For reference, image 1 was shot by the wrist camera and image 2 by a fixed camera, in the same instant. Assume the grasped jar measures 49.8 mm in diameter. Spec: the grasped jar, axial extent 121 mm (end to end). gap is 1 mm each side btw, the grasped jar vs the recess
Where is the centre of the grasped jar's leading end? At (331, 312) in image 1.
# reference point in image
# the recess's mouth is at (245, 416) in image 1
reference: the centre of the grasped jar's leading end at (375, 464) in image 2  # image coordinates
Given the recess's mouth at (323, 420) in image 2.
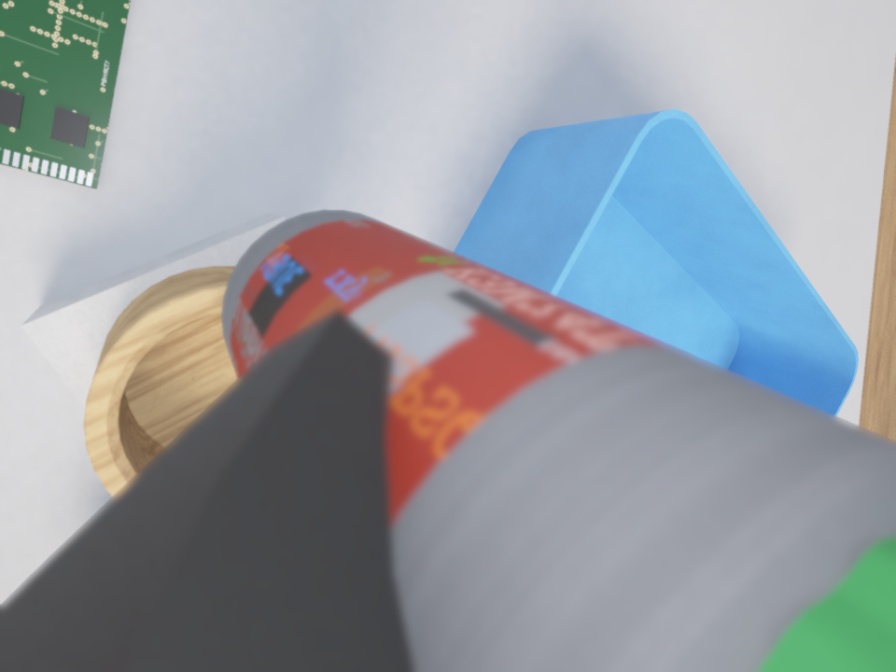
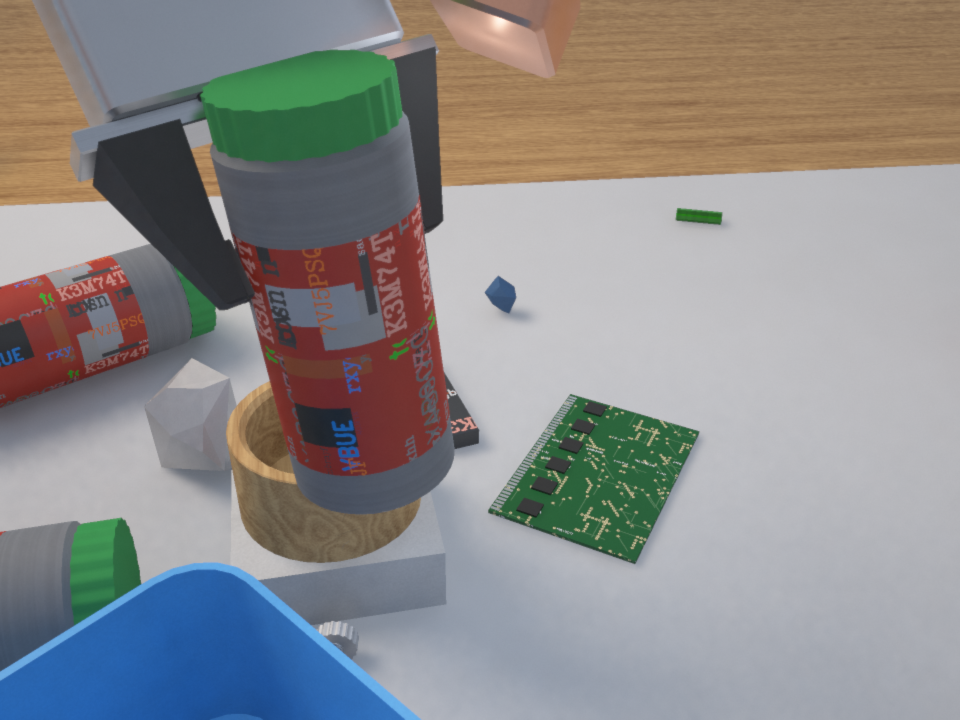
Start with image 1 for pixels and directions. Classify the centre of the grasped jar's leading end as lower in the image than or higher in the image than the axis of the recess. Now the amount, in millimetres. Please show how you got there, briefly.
Leading end at (331, 312), recess at (245, 416)
Gap along the axis ≈ 2.5 mm
Pushed straight in, it lands at (328, 310)
Its miss has a component of 92.2 px up in the image
Scale that way ≈ 3.88 px/mm
Offset = 92.2 / 3.88 = 23.8 mm
=> higher, 23.8 mm
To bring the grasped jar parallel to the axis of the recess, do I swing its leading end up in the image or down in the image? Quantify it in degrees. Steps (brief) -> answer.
Leading end at (331, 312)
50 mm back along its center line: (421, 404)
If it were straight, that would be at (422, 375)
The difference has a component of 29.3 px down in the image
At about 5.7 px/mm, that's 29.3 / 5.7 = 5.1 mm
Its tail end leans asin(5.1 / 50) = 6° that way, so its leading end points up in the image
=> down, 6 degrees
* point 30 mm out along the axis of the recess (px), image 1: (269, 475)
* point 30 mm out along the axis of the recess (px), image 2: (315, 345)
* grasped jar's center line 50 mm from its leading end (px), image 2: (348, 327)
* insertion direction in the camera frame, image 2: [-0.01, 0.83, 0.56]
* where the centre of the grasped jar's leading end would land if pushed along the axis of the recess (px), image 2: (376, 470)
